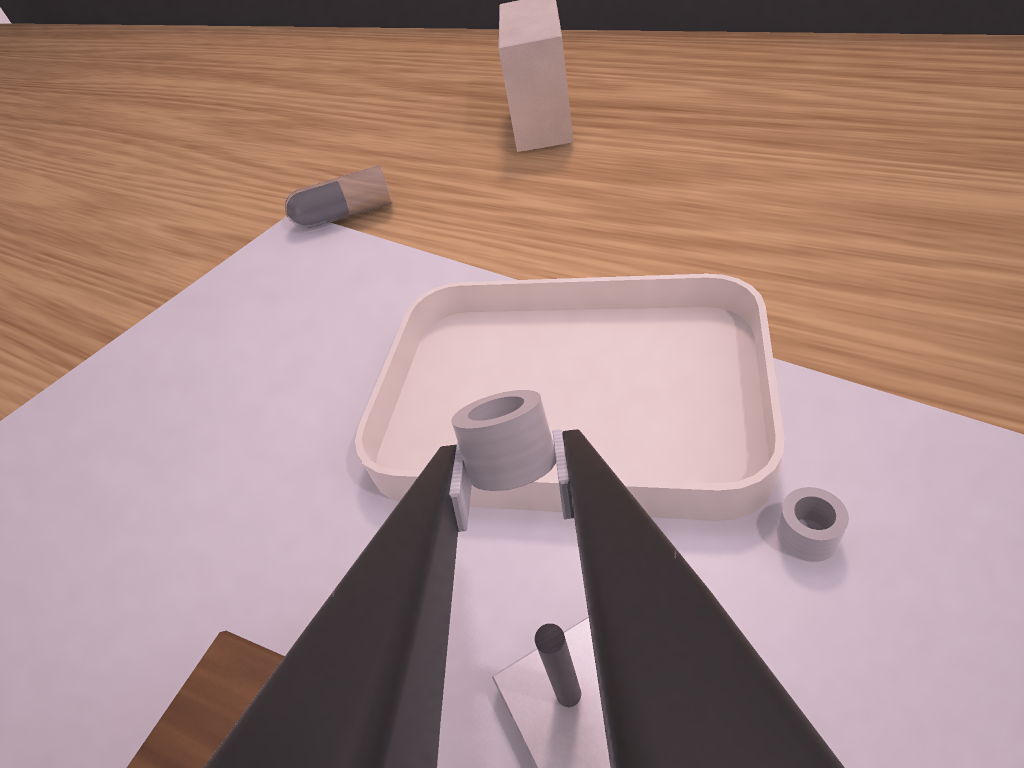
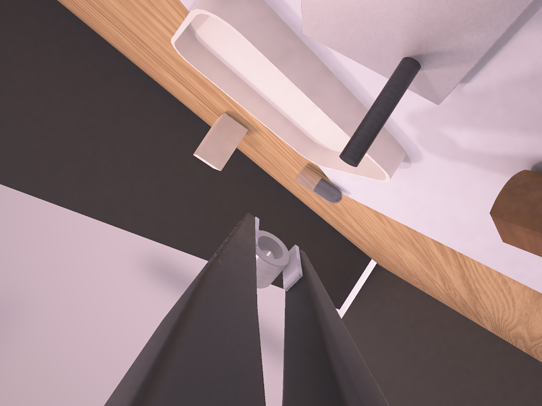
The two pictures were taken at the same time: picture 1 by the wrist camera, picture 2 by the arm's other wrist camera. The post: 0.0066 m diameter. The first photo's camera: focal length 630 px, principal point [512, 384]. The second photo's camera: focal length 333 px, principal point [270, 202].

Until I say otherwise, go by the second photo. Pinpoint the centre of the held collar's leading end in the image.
[270, 247]
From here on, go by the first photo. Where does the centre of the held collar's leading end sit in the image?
[513, 469]
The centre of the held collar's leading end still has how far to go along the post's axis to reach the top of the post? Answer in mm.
37.5 mm
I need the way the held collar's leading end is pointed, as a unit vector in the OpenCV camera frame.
[0.26, 0.92, 0.29]
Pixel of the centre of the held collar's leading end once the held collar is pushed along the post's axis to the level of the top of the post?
[541, 560]
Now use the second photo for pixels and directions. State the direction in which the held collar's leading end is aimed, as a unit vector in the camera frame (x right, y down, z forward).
[0.52, -0.72, -0.46]
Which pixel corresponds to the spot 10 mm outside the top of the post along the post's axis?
[331, 187]
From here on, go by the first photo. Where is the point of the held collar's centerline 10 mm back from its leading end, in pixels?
[500, 422]
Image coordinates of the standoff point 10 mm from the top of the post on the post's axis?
[543, 619]
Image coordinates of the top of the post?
[549, 638]
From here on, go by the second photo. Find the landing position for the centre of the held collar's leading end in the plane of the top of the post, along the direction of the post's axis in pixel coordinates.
[325, 161]
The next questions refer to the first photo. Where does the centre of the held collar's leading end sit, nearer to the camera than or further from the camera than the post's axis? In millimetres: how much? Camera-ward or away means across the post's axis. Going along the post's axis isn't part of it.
further, 18.2 mm
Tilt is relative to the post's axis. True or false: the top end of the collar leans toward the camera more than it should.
False
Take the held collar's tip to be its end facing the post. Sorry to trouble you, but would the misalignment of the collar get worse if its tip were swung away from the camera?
No
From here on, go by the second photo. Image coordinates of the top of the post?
[348, 161]
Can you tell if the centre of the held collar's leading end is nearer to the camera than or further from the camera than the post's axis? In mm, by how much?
further, 17.4 mm
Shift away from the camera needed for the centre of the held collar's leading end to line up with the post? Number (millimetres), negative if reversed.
-17.4
